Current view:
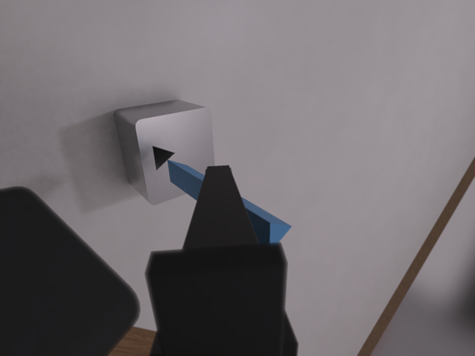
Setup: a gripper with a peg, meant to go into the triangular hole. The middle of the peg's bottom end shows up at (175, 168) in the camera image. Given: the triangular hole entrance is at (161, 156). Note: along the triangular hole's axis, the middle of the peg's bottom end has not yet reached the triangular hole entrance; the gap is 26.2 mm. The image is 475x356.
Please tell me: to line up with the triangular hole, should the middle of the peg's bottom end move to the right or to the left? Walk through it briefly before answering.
Tip at (175, 168), triangular hole at (161, 156)
Gap along the axis ≈ 26.2 mm
Pushed straight in, it lands at (158, 158)
Its miss has a component of 3.0 px to the left
Scale that way ≈ 1.28 px/mm
Offset = 3.0 / 1.28 = 2.3 mm
Final answer: right
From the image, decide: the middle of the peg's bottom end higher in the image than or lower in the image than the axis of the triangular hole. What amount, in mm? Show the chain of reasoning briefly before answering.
Tip at (175, 168), triangular hole at (161, 156)
Gap along the axis ≈ 26.2 mm
Pushed straight in, it lands at (158, 158)
Its miss has a component of 1.2 px toward the bottom of the picture
Scale that way ≈ 1.27 px/mm
Offset = 1.2 / 1.27 = 0.9 mm
Final answer: 0.9 mm lower
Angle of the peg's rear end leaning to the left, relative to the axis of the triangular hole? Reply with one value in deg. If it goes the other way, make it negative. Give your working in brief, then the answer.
Tip at (175, 168)
50 mm back along its center line: (216, 195)
If it were straight, that would be at (216, 195)
The difference has a component of 0.0 px to the right
At about 1.56 px/mm, that's 0.0 / 1.56 = 0.0 mm
Its rear end leans asin(0.0 / 50) = 0° that way
Final answer: 0
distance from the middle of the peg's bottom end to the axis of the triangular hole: 2.5 mm
